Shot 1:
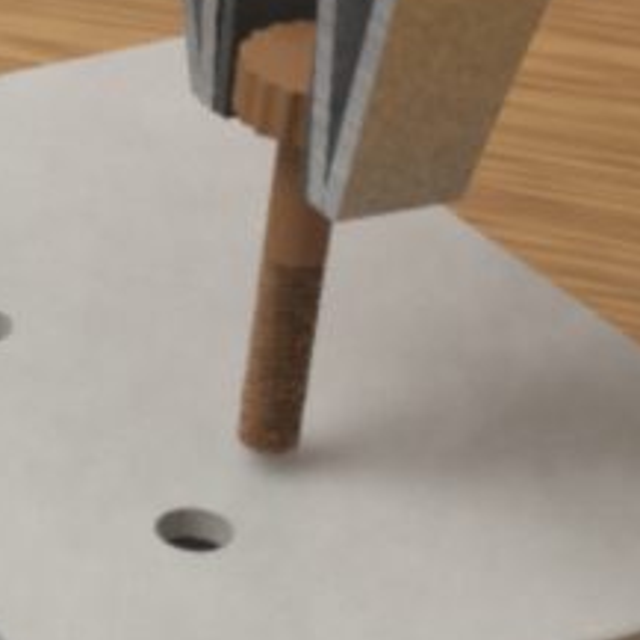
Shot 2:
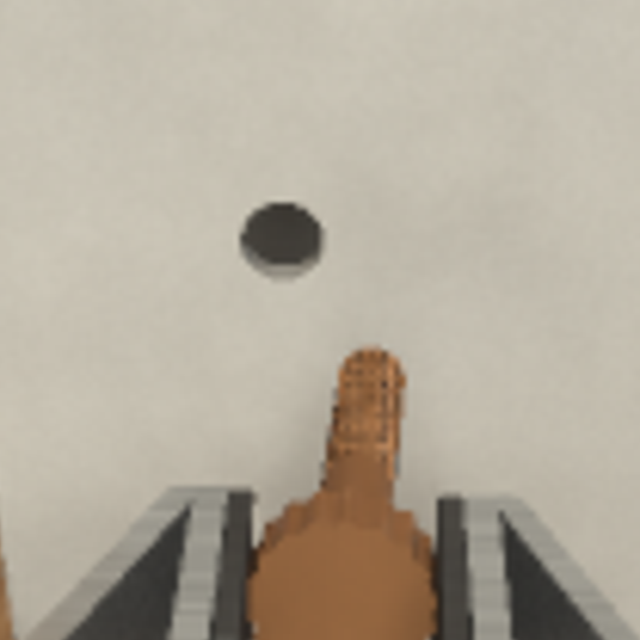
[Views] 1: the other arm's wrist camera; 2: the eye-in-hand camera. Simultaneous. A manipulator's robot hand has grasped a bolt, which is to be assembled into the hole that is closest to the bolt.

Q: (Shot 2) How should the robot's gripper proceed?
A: Tilt the bolt's tail end 3 degrees right, pivoting on its tip. Move the bolt 7.0 mm left and 9.3 mm closer to the camera. Then guide it straight in.
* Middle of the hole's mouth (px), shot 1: (194, 529)
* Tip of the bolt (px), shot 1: (267, 438)
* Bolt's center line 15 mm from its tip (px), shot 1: (291, 275)
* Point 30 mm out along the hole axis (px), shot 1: (228, 178)
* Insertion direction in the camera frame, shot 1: [0.03, 0.86, 0.52]
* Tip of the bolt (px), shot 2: (372, 376)
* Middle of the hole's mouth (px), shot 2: (282, 241)
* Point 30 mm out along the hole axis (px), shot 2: (264, 423)
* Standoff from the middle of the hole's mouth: 2.2 mm
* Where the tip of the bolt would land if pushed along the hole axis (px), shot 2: (372, 364)
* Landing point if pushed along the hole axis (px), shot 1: (265, 462)
